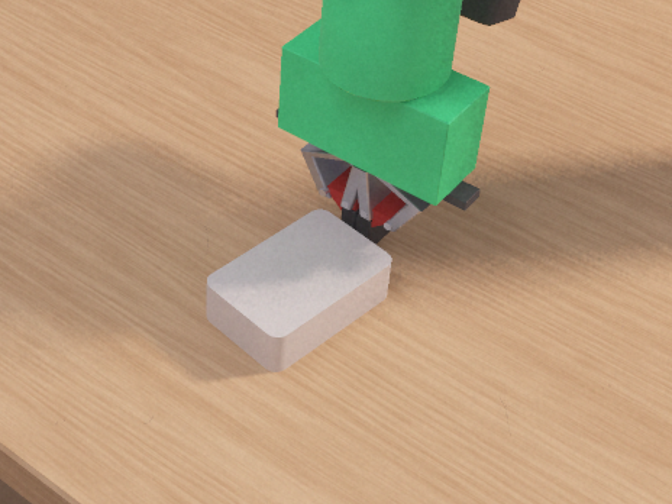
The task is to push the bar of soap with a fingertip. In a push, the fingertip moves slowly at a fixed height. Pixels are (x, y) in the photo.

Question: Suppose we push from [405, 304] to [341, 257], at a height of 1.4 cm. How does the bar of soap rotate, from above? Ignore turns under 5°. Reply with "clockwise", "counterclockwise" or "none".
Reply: counterclockwise

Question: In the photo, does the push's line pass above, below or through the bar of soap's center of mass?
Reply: Above it

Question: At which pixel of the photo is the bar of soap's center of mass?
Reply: [298, 287]

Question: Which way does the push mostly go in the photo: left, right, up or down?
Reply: left
